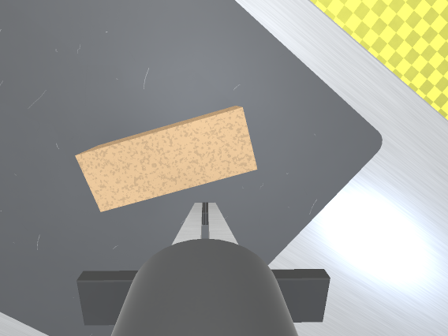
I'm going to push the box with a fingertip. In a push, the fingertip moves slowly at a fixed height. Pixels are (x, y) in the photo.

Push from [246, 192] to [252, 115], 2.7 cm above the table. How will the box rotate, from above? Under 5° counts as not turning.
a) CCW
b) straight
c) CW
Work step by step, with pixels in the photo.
In the photo, it goes mostly up.
The center of mass is at [171, 156].
The push's line passes right of the center of mass.
Pushing up, right of the center of mass, turns it counterclockwise.
Answer: a
